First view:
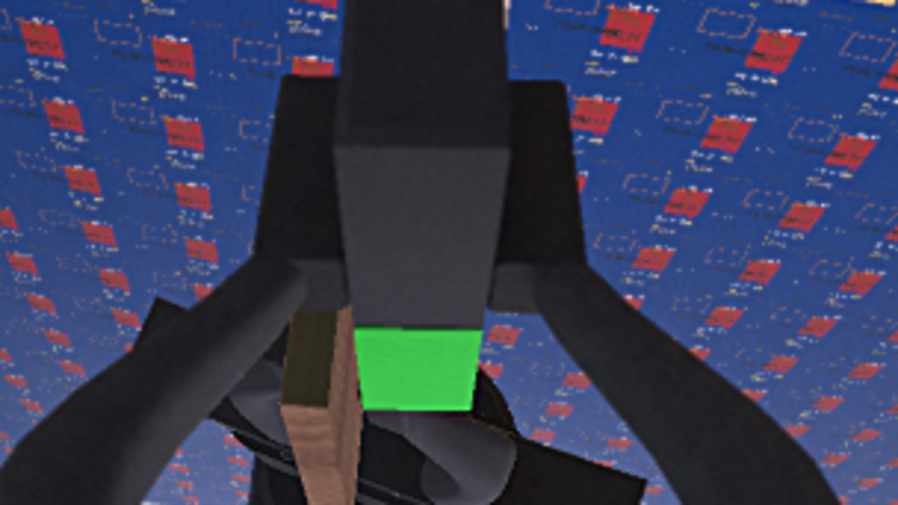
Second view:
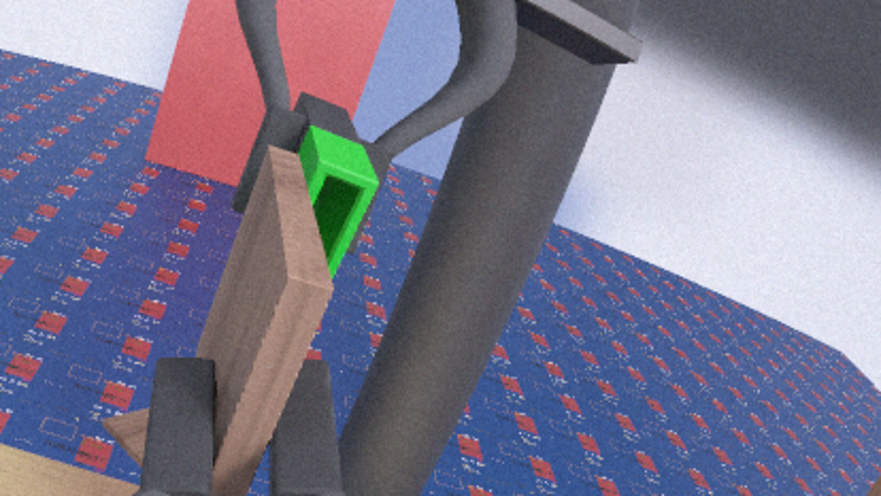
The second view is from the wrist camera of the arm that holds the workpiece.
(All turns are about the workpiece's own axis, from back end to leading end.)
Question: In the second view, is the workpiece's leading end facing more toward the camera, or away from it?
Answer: Away
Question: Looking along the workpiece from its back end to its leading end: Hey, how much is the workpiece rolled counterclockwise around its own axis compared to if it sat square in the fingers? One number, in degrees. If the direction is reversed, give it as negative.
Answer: -18
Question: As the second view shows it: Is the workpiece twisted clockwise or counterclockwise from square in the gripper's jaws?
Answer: Clockwise
